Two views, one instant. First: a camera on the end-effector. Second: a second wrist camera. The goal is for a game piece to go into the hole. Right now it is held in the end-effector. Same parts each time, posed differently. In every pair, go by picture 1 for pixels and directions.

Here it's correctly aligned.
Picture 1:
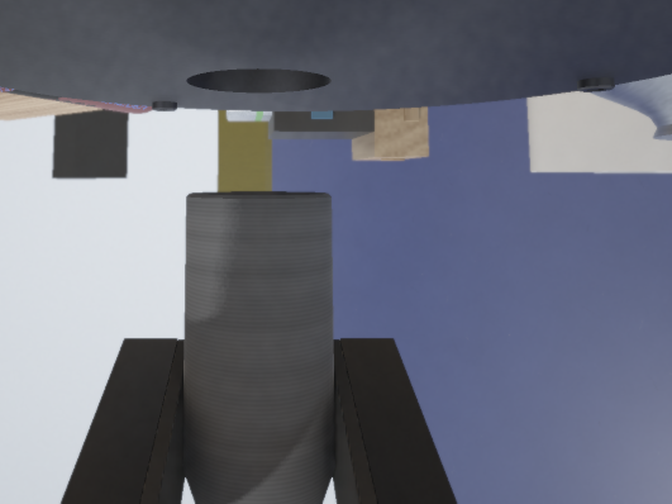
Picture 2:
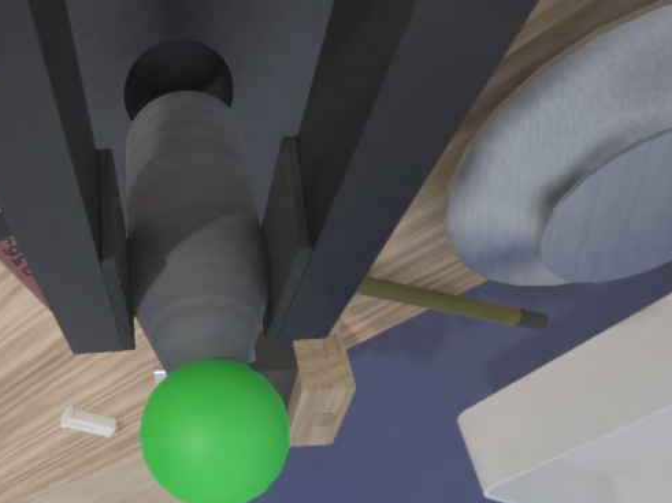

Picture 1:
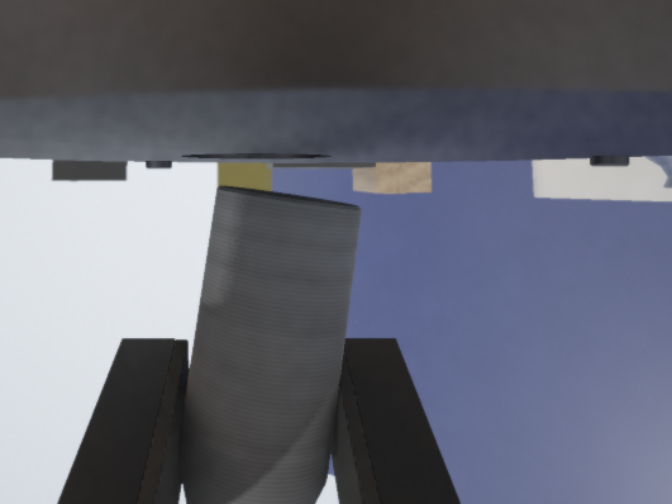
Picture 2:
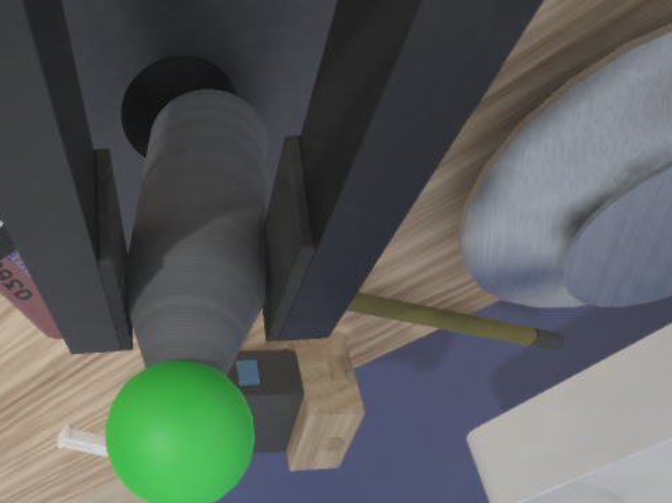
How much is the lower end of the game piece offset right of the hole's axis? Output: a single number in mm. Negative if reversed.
5.4
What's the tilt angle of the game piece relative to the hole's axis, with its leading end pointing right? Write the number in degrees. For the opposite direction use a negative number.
8.3
